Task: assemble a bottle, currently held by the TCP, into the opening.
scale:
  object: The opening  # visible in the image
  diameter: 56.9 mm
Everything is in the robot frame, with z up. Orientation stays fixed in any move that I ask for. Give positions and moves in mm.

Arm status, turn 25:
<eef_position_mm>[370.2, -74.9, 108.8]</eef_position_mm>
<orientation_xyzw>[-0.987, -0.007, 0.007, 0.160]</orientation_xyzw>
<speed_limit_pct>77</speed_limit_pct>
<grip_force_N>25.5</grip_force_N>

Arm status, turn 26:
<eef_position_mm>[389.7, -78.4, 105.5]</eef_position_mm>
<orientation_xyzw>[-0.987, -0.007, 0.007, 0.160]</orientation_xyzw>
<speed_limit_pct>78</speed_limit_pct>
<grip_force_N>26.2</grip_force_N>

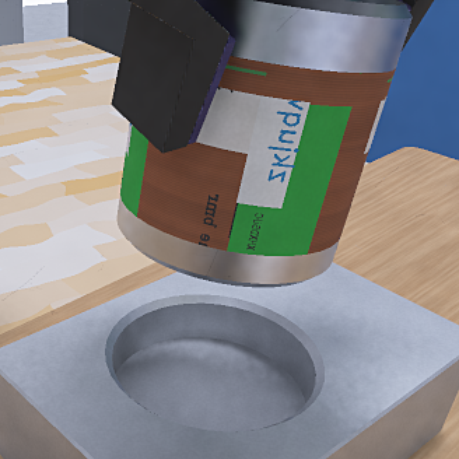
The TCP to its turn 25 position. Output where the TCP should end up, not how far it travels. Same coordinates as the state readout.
[370.2, -74.9, 108.8]

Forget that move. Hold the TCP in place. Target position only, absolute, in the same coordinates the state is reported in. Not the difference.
[389.7, -78.4, 105.5]
